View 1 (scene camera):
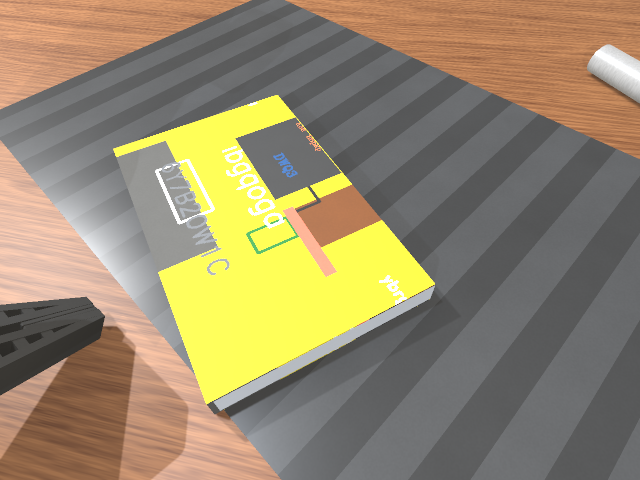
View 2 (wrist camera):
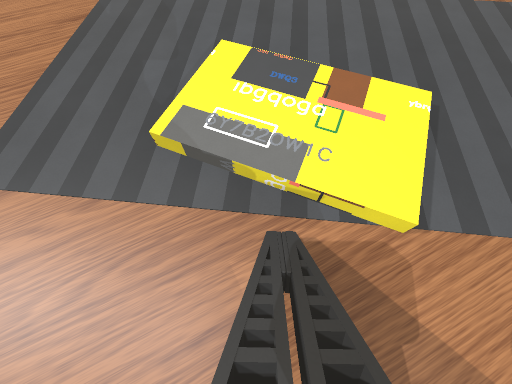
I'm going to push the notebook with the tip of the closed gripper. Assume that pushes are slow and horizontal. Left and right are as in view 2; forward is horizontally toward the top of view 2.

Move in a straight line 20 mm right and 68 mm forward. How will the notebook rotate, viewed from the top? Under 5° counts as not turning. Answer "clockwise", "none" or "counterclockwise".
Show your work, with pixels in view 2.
The push goes from (280, 240) to (309, 124).
In view 2, it goes mostly up.
The center of mass is at (295, 118).
The push's line passes right of the center of mass.
Pushing up, right of the center of mass, turns it counterclockwise.
Answer: counterclockwise
